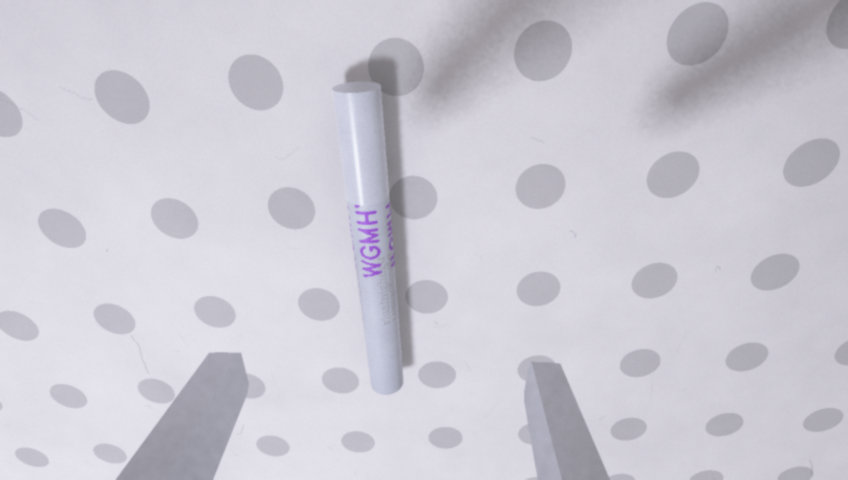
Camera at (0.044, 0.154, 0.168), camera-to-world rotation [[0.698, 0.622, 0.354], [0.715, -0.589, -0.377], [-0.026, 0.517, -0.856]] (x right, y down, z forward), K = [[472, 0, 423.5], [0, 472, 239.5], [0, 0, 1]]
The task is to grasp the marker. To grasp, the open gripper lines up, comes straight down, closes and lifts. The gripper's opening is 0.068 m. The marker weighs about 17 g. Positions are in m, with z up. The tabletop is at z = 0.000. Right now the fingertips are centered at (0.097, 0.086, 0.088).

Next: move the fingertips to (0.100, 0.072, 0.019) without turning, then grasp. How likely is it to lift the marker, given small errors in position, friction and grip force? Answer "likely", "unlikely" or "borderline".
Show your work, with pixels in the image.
Open fingertips: (292, 255) and (471, 260)
Their height above the table: 0.019 m
Way in: clear.
Between the pads: nothing. They close 0.003 m short of it.
Answer: unlikely
